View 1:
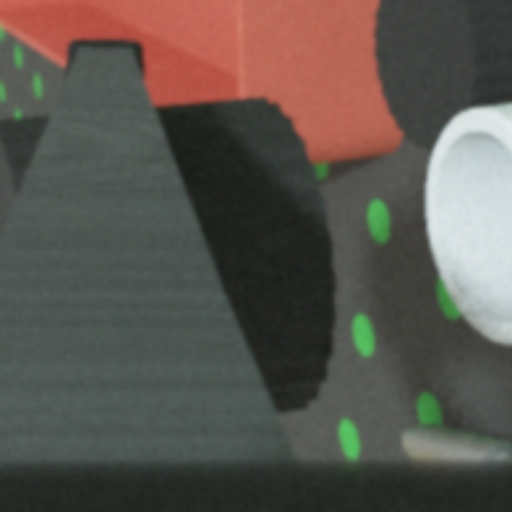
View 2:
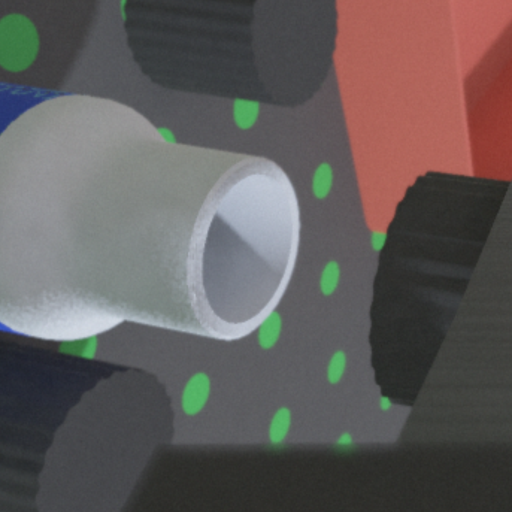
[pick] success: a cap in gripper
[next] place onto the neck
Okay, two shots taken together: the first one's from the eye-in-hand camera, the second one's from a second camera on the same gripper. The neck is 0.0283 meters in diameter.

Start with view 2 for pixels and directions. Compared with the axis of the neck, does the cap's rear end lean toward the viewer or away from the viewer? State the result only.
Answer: Away
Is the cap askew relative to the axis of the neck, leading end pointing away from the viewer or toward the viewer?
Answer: Toward
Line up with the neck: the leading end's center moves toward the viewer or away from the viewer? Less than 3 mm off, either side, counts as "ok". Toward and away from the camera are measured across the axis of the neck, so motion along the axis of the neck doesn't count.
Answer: ok
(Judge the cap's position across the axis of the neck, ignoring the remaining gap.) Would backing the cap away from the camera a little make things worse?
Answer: Yes
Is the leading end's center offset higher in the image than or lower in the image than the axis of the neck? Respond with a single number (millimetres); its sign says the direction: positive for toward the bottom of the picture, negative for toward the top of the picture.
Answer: 1.1
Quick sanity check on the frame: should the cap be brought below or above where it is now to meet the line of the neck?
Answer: Above
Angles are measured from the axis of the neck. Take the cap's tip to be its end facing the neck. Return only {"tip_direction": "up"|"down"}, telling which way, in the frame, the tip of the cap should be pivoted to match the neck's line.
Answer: {"tip_direction": "up"}
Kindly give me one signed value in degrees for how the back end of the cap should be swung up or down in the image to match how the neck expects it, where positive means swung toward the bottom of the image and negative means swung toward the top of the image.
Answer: +2°
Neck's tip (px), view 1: (485, 227)
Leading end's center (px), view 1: (273, 253)
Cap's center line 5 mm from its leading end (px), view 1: (230, 258)
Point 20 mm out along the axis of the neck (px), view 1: (335, 252)
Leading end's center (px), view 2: (418, 286)
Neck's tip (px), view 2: (250, 248)
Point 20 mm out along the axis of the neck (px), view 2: (370, 270)
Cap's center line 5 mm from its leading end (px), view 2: (450, 291)
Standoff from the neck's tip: 27.7 mm
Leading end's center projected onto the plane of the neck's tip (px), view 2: (251, 256)
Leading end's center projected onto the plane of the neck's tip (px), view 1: (487, 217)
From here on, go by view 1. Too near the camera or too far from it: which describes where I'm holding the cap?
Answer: Too near the camera.
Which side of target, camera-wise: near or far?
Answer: Near.
